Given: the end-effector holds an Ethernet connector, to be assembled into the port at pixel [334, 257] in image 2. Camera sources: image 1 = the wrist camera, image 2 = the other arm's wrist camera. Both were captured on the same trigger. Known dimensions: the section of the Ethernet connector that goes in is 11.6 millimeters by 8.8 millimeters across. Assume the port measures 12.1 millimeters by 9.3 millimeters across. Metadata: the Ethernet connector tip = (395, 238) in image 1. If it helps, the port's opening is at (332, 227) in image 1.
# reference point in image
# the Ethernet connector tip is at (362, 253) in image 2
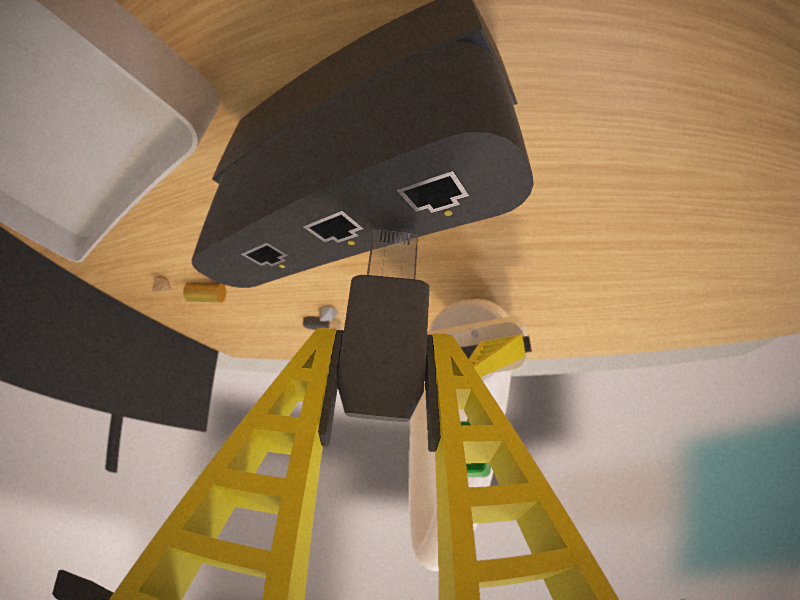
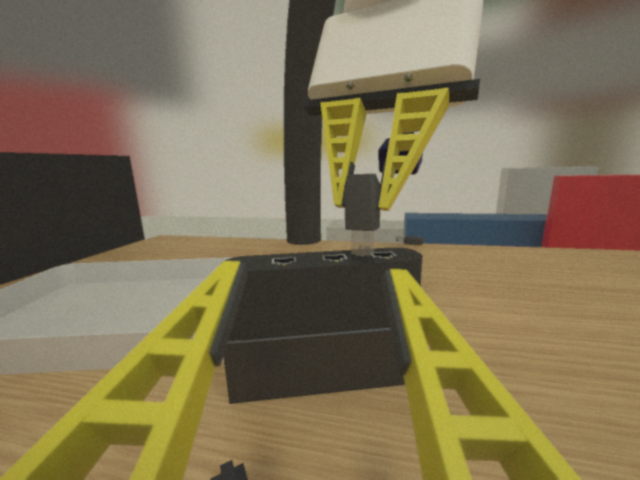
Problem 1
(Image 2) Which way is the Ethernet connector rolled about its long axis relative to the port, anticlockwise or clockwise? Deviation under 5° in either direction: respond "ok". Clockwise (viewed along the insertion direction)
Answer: Clockwise
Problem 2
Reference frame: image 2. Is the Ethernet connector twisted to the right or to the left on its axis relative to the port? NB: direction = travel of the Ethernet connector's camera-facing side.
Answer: Left
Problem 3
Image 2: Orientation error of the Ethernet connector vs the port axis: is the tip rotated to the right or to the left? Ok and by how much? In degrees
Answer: Right, 1°
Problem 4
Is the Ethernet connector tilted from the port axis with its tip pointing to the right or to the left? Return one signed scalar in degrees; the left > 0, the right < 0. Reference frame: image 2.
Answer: -1
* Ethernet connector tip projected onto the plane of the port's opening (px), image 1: (395, 226)
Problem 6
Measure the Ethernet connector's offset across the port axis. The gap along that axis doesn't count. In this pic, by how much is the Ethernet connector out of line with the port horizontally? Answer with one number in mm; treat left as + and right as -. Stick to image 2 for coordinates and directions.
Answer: -16.9 mm
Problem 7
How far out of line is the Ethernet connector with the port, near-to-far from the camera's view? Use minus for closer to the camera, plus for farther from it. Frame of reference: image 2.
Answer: -4.5 mm
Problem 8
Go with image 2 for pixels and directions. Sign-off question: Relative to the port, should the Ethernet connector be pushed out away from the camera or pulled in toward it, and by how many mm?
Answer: Out away from the camera, 4.5 mm
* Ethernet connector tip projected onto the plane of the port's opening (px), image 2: (362, 259)
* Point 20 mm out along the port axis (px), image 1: (322, 293)
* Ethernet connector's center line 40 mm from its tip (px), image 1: (380, 390)
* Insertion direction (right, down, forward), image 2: [0.02, 0.97, 0.25]
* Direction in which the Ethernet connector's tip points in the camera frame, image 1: [0.09, -0.91, 0.41]
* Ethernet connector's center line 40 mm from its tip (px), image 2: (362, 184)
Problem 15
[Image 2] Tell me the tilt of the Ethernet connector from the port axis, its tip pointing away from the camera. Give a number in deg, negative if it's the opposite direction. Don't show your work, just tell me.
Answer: -2
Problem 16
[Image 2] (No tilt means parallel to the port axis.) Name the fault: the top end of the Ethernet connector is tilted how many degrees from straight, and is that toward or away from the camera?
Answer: 2 degrees away from the camera
